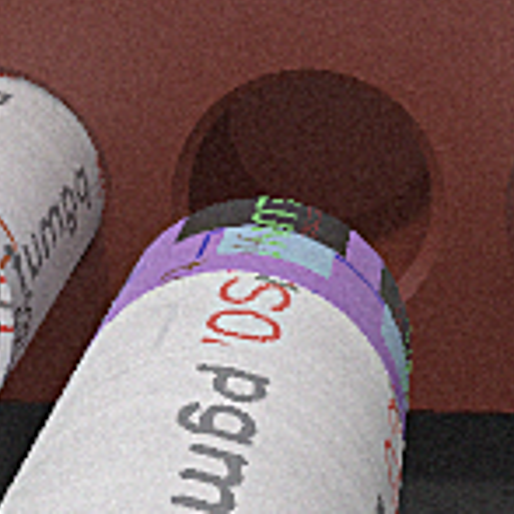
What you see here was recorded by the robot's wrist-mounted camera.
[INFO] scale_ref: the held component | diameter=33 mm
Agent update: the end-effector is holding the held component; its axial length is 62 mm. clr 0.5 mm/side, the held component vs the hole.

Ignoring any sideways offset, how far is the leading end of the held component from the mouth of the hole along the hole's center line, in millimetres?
34.3 mm
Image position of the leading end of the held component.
(261, 345)
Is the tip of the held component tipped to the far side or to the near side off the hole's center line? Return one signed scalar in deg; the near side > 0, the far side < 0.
-2.3
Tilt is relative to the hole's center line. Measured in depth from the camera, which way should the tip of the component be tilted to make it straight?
Toward the camera
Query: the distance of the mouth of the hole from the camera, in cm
18.7 cm
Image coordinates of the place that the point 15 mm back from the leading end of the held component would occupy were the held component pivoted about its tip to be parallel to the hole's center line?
(235, 436)
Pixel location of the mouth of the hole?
(308, 204)
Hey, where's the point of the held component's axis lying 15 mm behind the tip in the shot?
(235, 429)
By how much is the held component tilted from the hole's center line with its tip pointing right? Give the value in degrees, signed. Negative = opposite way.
0.7
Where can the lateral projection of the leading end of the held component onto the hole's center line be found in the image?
(266, 353)
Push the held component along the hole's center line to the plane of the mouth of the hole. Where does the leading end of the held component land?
(304, 198)
